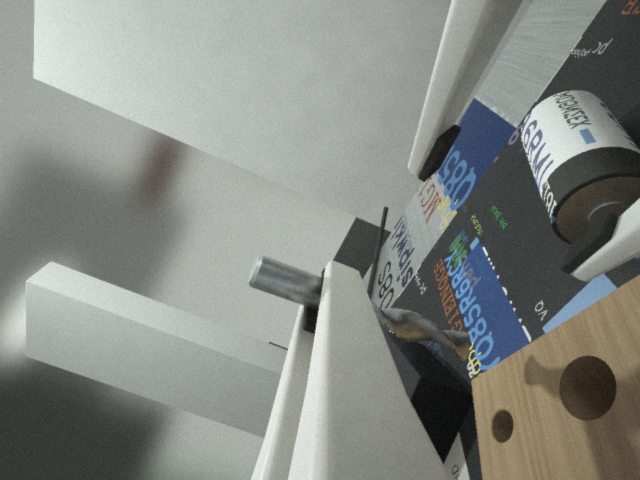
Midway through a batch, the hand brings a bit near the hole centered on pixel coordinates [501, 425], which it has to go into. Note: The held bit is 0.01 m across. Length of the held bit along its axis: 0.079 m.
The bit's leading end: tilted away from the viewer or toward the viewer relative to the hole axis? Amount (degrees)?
8.1 deg away
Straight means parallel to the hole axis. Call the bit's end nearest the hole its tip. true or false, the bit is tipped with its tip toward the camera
false
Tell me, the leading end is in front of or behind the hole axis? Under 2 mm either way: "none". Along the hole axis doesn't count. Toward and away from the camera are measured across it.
behind
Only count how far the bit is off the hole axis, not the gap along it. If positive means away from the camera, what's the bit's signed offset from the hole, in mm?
+3.0 mm
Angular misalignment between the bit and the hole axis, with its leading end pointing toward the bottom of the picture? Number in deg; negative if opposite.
-2.3
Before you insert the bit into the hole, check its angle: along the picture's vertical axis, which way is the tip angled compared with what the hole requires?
Up
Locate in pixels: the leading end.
[465, 346]
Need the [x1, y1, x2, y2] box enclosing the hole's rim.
[491, 409, 512, 442]
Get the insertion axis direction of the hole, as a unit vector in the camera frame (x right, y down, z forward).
[0.92, 0.38, 0.12]
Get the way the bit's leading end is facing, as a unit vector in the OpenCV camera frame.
[0.89, 0.36, 0.26]
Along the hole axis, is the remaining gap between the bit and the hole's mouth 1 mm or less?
no
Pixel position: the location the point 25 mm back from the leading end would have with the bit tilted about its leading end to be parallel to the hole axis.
[401, 320]
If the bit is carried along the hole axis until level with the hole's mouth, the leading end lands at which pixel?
[511, 364]
